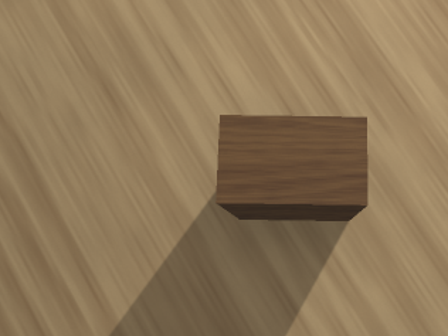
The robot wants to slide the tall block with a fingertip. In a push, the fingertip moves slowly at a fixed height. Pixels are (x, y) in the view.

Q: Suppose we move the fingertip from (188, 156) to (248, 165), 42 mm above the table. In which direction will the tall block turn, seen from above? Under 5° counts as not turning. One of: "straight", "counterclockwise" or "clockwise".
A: straight
